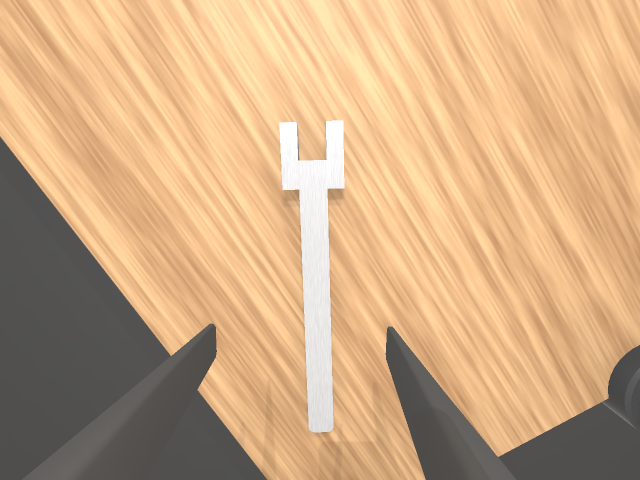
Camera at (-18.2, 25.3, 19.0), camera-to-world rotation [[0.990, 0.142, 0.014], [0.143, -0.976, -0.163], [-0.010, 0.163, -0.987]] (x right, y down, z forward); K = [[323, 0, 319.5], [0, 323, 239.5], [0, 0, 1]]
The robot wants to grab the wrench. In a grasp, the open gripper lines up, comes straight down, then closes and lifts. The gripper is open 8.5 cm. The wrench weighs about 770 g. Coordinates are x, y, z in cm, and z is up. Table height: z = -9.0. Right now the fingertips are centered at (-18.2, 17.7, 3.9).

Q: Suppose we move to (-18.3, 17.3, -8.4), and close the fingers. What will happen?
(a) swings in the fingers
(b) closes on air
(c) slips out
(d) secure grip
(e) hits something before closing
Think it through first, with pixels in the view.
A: Open fingertips: (260, 277) and (357, 278)
Their height above the table: 0.6 cm
Way in: clear.
The fingers overlap it by 0.8 cm from their tips.
Width at the pads: 2.2 cm
Once gripped, the pads press on it head-on.
Weight: about 770 g
Center of mass: (316, 272), 0.5 cm horizontally from the middle of where it's gripped
The pads can hold that.
Answer: d
